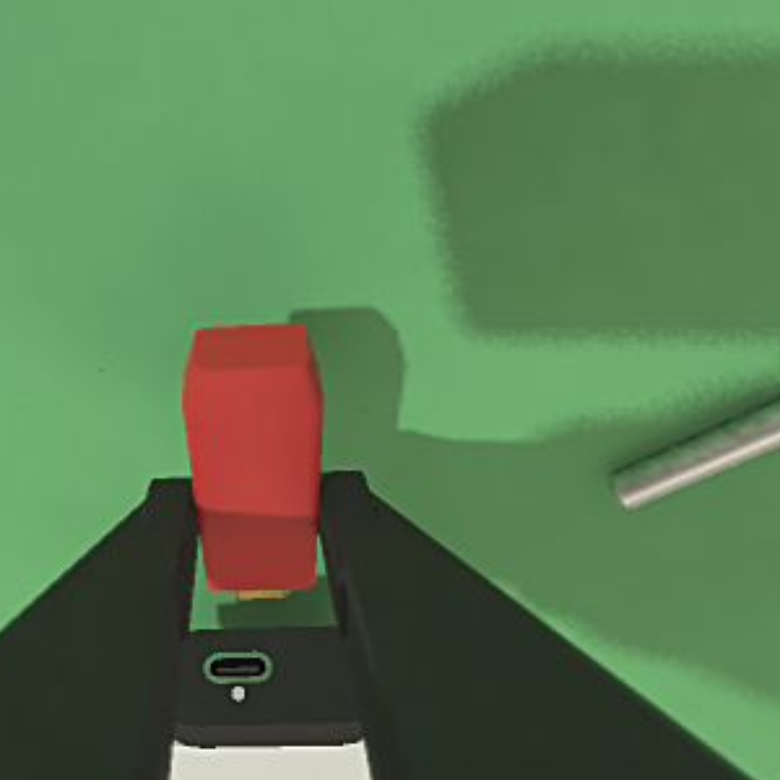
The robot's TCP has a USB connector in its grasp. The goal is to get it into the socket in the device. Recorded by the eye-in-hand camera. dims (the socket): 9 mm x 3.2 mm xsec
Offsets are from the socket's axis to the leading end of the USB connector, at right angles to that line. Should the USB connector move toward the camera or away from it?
toward
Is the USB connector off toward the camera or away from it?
away
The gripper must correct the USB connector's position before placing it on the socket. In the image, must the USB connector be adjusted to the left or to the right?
To the left
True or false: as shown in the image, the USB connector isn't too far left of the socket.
True
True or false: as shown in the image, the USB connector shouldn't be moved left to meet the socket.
False
